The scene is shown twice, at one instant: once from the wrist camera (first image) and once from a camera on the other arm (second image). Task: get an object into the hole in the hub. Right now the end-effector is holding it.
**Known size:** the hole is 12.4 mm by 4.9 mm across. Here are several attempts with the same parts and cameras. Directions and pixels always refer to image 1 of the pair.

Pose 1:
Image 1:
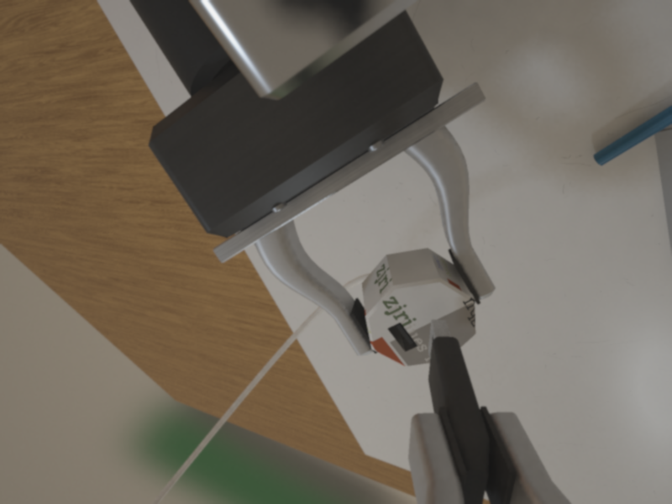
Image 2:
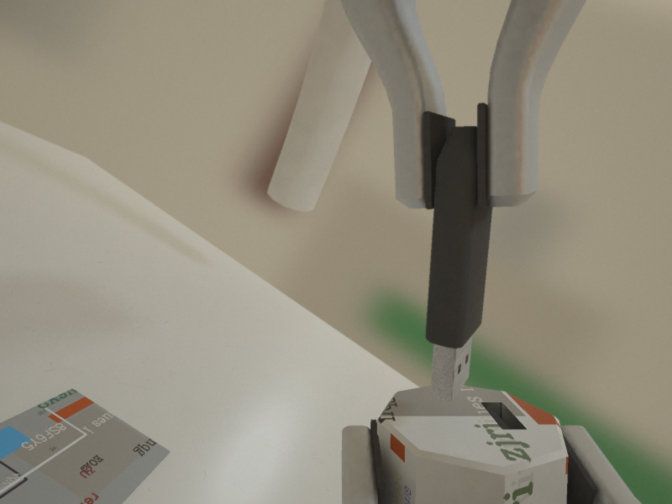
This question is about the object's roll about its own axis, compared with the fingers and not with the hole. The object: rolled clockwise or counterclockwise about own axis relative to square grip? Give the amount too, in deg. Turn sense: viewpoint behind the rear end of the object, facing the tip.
0.3° clockwise
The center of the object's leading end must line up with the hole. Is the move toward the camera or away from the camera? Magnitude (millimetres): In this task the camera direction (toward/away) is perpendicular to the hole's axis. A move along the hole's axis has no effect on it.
3 mm away
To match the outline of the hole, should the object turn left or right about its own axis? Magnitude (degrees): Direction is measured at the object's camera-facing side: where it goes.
32.6° left
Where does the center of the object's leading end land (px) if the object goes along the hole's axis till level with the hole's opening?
[432, 322]

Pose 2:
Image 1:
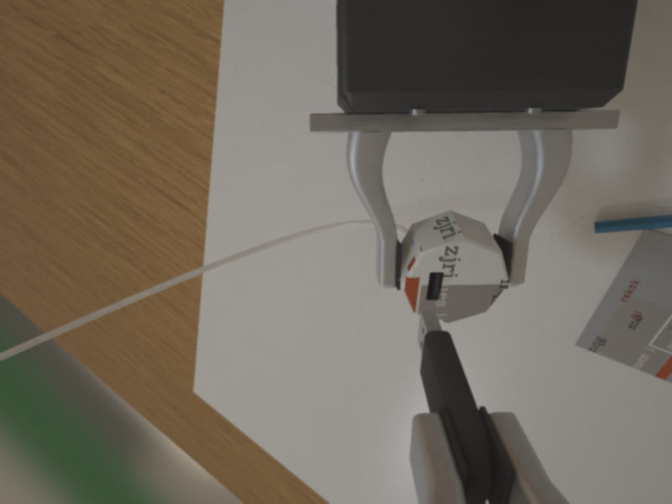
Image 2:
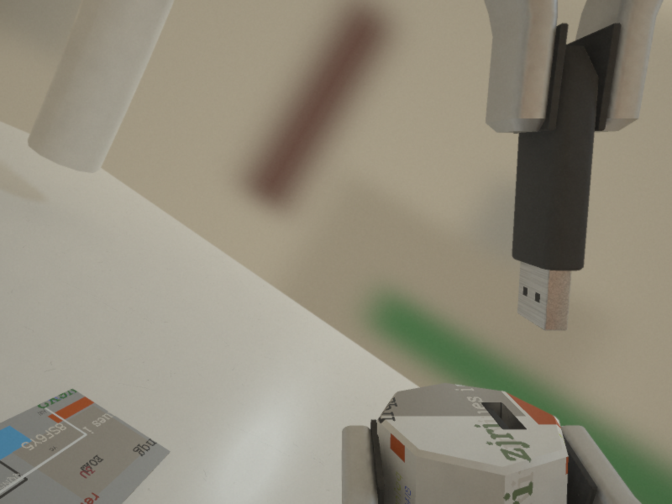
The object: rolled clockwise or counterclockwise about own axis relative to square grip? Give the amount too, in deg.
0.0°
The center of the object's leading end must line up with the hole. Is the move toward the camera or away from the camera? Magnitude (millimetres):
3 mm away
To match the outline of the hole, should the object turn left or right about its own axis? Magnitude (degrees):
0.0°
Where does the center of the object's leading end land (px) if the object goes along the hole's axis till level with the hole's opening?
[415, 284]

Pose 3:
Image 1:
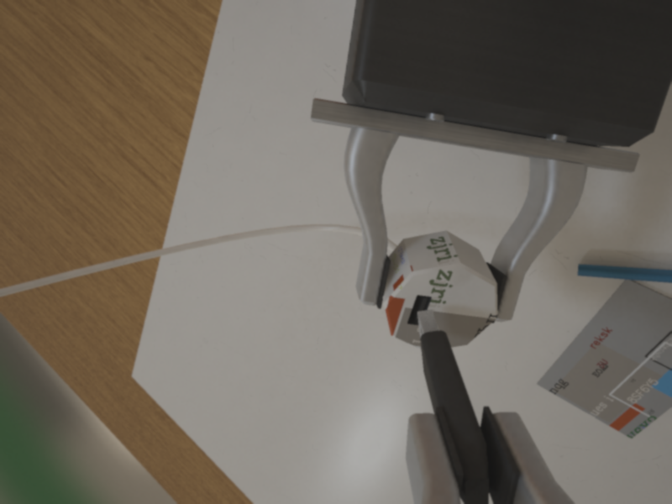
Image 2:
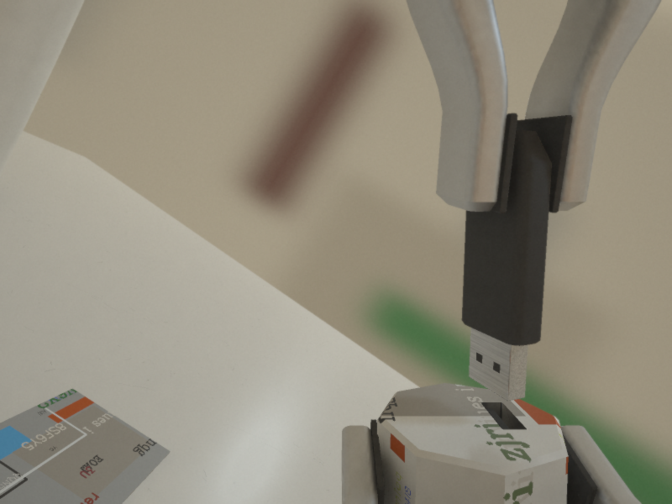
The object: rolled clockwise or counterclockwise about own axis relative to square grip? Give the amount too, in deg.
9.7° counterclockwise
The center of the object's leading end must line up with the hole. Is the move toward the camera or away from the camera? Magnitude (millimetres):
1 mm toward
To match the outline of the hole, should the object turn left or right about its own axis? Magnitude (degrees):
19.6° right
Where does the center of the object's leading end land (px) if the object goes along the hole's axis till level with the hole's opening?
[422, 312]
